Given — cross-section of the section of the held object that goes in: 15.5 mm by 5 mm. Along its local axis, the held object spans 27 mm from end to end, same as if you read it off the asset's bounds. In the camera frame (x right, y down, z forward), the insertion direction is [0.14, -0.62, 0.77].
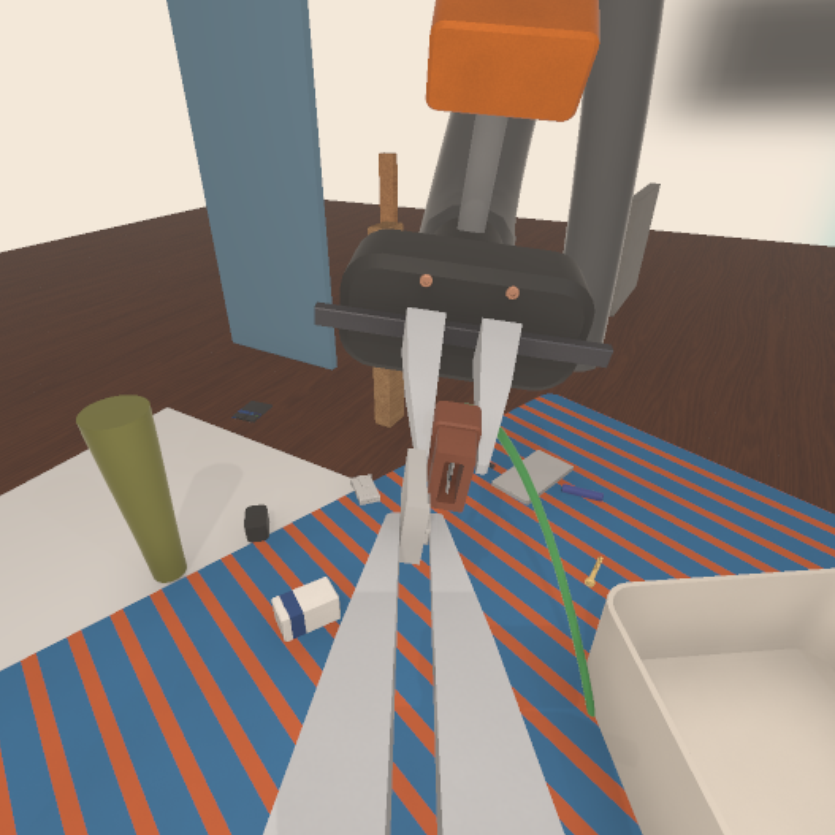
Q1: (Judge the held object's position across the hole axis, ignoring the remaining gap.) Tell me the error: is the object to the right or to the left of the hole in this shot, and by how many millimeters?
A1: To the left, 10.6 millimeters

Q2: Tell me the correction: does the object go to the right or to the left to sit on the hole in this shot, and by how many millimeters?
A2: To the right, 10.6 millimeters

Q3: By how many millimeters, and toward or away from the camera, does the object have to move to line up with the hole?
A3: 6.0 mm away from the camera.

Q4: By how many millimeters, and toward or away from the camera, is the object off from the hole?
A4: 6.0 mm toward the camera.

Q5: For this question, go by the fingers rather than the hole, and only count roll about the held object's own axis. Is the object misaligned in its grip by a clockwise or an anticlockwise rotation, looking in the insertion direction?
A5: Clockwise

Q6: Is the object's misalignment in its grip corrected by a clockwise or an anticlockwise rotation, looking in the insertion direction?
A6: Anticlockwise

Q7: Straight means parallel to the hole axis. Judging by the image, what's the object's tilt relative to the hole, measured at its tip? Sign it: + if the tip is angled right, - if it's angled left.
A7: -5°

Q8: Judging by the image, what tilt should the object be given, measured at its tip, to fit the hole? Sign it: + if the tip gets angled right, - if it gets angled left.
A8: 5°

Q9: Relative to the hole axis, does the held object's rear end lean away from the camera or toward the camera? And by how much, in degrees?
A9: Toward, 9°

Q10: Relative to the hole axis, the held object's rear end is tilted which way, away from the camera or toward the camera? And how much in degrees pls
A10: Toward, 9°
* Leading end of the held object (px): (413, 472)
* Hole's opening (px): (449, 483)
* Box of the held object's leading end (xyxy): [401, 447, 426, 495]
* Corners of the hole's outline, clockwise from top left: (444, 461), (464, 464), (454, 504), (436, 501)
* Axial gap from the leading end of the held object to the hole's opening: 3.3 mm
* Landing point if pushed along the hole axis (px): (414, 464)
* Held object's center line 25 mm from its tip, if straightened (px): (403, 540)
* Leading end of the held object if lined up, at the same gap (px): (449, 491)
